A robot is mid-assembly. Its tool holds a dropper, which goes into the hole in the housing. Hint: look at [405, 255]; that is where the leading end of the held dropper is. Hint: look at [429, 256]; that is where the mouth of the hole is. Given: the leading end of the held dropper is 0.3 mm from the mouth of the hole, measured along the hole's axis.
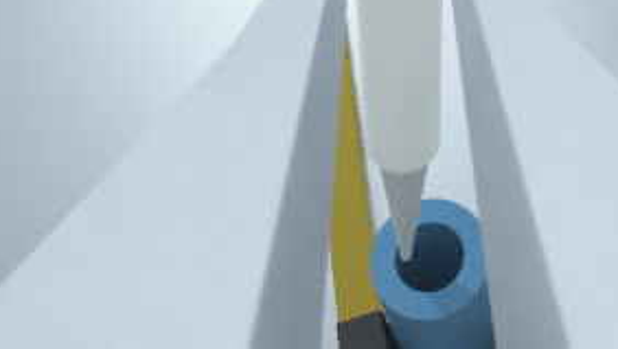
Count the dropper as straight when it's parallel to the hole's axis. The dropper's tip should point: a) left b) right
b

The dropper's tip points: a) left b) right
a

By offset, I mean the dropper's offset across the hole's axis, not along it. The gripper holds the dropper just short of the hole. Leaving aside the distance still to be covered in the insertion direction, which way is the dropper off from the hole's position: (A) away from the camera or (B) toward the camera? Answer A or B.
A

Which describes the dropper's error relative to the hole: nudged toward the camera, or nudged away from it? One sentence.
It's nudged away from the camera.

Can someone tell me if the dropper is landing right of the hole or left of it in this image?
It's landing left of it.

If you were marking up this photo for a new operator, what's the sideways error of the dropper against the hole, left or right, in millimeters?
Left, 4.1 mm

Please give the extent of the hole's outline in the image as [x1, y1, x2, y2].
[394, 222, 464, 292]

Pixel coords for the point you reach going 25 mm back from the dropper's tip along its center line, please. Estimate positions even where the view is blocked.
[404, 181]

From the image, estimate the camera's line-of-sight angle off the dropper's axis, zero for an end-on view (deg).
28

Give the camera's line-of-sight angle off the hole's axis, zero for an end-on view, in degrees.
28

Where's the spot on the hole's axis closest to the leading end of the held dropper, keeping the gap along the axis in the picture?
[429, 255]

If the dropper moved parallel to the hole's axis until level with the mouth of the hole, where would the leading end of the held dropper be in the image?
[406, 256]

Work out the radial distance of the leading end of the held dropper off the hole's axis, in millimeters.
4.5
